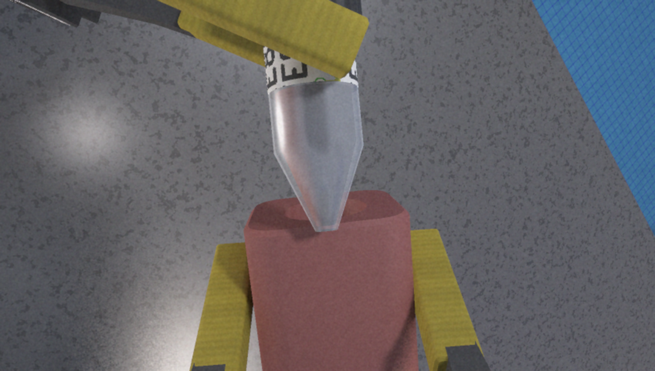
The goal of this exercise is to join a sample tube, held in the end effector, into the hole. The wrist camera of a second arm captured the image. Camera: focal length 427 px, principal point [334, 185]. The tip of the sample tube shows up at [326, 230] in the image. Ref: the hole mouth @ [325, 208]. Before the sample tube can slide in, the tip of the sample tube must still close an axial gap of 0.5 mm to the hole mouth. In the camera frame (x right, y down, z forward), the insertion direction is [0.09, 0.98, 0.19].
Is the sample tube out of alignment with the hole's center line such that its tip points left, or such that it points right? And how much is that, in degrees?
0 degrees
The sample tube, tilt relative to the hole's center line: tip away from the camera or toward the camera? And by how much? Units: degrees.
10 degrees toward
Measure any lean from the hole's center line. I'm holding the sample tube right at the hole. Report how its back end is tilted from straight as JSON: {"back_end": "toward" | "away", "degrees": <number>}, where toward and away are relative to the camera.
{"back_end": "away", "degrees": 10}
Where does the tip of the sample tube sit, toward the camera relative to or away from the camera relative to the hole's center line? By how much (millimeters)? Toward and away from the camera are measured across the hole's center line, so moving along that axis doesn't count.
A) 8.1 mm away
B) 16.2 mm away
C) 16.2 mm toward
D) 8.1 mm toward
C
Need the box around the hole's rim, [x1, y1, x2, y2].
[283, 198, 366, 220]
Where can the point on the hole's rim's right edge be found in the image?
[366, 204]
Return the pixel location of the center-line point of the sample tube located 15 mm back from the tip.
[317, 134]
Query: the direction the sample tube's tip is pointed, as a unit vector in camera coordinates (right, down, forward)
[0.10, 1.00, 0.00]
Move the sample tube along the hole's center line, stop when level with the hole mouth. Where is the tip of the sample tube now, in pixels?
[326, 232]
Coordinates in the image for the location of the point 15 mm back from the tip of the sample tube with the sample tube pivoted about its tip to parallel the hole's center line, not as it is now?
[317, 134]
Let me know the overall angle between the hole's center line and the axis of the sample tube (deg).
10
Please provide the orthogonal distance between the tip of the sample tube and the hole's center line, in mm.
16.2
